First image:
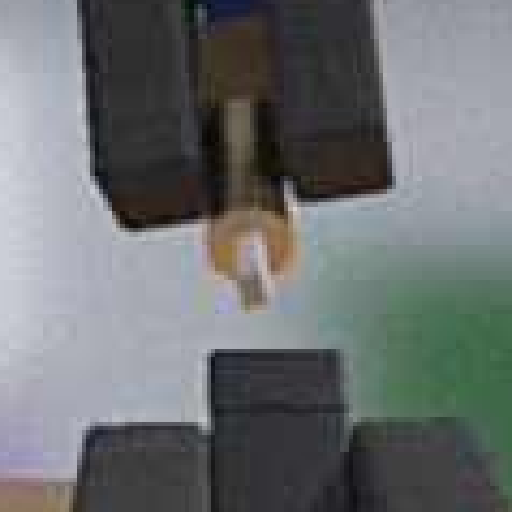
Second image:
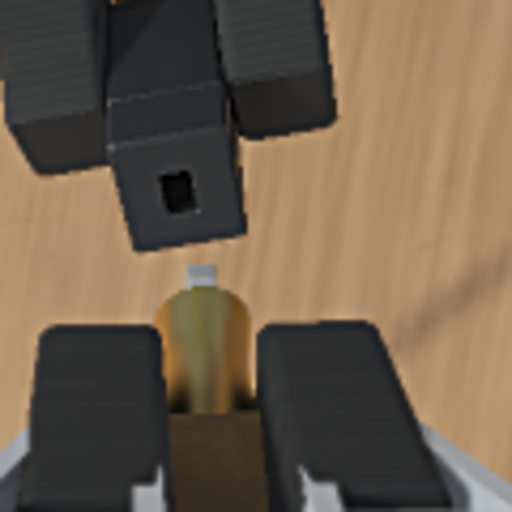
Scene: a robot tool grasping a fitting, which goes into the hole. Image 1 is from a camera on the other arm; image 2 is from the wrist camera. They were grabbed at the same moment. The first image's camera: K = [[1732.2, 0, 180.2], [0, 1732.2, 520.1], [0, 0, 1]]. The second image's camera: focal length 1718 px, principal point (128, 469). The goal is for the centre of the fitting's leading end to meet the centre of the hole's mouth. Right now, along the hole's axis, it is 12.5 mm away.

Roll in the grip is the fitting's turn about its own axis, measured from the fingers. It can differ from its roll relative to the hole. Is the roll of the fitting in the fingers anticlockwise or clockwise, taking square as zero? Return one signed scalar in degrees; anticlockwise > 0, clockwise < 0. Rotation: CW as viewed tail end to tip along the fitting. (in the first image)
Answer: 0

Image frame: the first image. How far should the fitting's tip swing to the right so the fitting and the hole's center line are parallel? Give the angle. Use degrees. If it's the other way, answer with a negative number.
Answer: 0

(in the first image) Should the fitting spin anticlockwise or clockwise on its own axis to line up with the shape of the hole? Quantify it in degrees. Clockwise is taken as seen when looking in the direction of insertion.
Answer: Anticlockwise, 11°
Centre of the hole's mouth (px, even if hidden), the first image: (273, 398)
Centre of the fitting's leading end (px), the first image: (252, 290)
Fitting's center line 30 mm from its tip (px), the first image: (241, 71)
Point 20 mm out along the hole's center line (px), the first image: (265, 230)
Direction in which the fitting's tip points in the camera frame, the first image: [0.01, 0.79, -0.61]
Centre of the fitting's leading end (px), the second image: (199, 282)
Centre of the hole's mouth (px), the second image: (178, 194)
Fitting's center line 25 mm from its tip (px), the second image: (215, 501)
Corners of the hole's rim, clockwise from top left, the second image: (159, 176), (189, 171), (198, 211), (168, 216)
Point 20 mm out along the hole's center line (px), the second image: (186, 345)
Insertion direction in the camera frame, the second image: [-0.01, -0.73, 0.69]
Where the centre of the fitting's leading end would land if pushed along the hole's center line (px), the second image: (194, 192)
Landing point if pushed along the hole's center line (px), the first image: (256, 398)

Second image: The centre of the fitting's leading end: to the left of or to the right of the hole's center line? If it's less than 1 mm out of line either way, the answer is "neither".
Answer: Right

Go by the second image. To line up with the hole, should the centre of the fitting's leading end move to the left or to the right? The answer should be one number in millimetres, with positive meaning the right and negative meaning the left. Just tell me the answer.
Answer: -1.4
